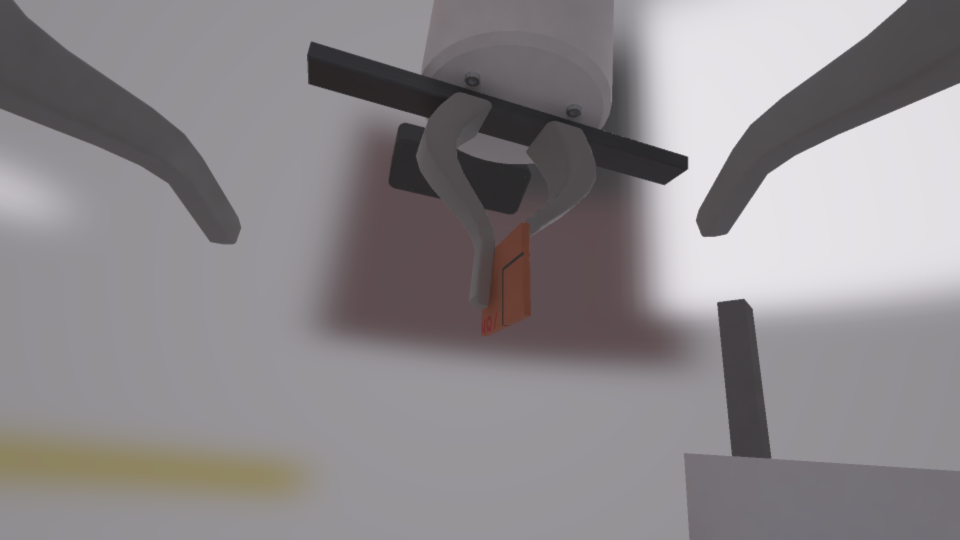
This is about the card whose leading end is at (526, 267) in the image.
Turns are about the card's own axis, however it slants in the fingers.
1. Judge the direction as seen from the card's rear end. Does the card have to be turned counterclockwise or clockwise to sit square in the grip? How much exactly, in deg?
counterclockwise, 6°
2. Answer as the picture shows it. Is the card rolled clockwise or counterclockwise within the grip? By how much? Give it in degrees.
counterclockwise, 6°
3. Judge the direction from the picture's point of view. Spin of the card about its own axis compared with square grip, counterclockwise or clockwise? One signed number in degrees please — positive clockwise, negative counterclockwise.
-6
